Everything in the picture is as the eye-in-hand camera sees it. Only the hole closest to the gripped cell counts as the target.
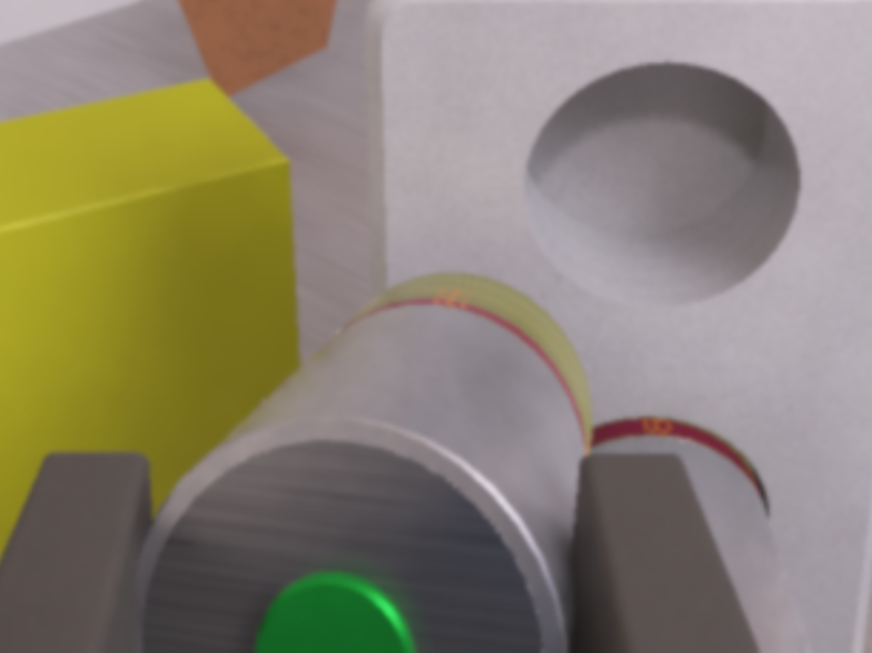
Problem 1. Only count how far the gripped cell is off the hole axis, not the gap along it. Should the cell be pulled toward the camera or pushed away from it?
pulled
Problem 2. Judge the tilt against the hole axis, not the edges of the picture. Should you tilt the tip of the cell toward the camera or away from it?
toward
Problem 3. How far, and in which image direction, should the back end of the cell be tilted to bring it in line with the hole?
4° to the right
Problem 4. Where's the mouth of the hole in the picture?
(661, 189)
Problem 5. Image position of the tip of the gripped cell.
(456, 408)
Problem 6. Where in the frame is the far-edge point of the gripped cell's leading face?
(469, 546)
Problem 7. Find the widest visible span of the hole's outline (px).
277 px
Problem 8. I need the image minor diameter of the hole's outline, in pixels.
243 px
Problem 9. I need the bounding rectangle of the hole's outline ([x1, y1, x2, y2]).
[524, 63, 800, 306]
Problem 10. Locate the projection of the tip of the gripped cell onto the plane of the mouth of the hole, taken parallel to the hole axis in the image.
(456, 338)
